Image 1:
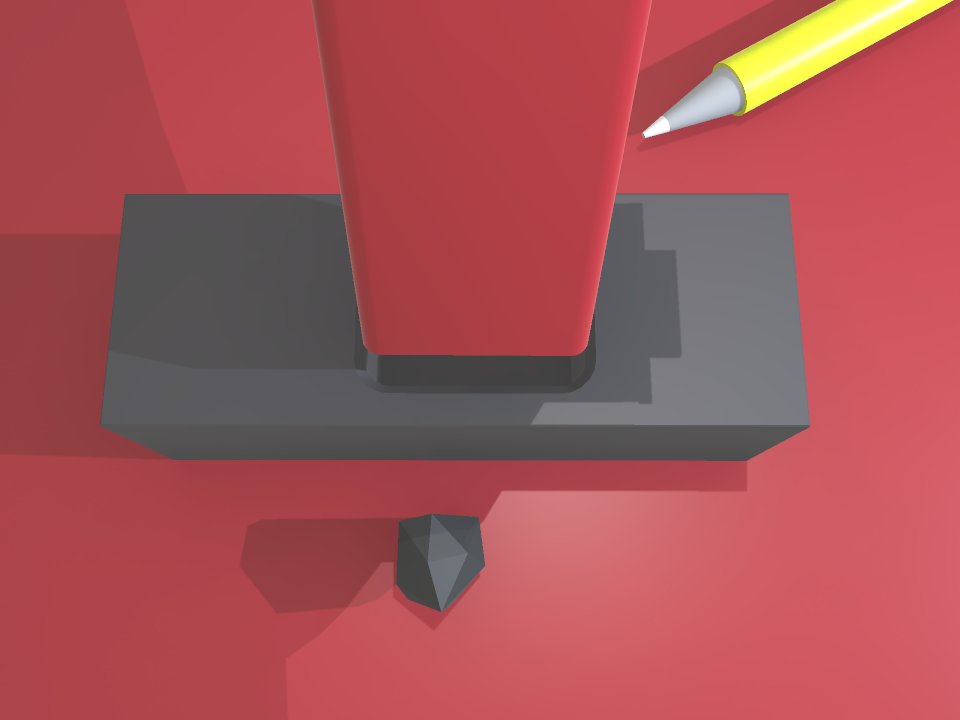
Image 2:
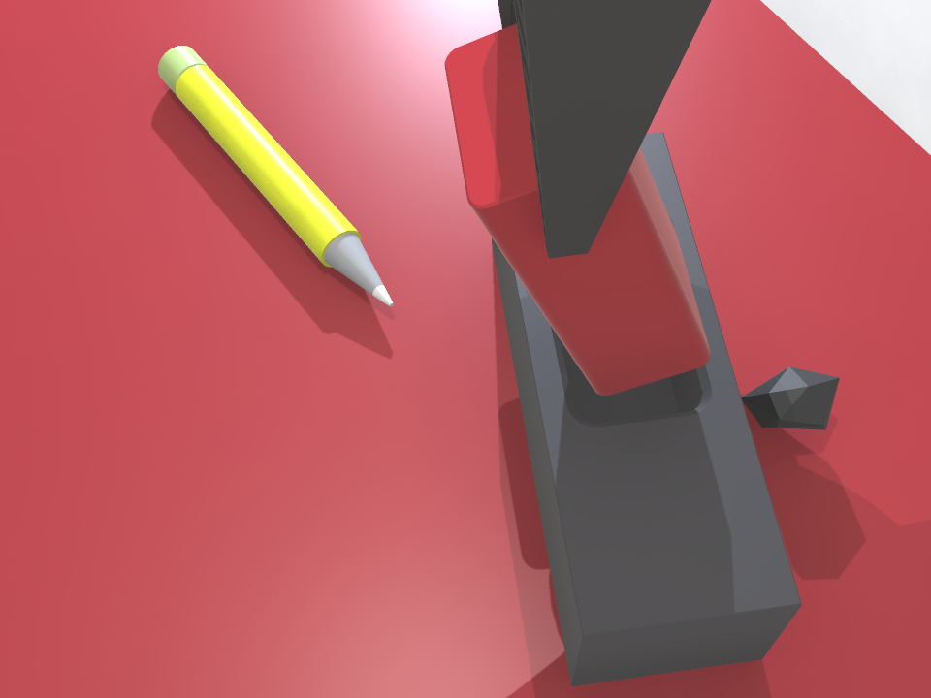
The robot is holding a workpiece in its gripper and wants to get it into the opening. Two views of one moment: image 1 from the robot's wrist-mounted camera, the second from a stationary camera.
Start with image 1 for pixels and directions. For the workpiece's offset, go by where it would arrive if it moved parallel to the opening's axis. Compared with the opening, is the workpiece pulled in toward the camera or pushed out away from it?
Pulled in
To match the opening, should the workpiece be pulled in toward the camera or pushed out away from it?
Pushed out
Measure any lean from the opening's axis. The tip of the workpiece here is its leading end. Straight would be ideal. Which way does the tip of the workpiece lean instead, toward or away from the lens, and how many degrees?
Toward the lens, 20.3°
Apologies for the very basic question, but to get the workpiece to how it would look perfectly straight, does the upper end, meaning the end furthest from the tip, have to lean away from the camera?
No
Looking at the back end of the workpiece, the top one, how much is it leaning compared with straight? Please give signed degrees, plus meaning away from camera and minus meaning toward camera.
+20.3°
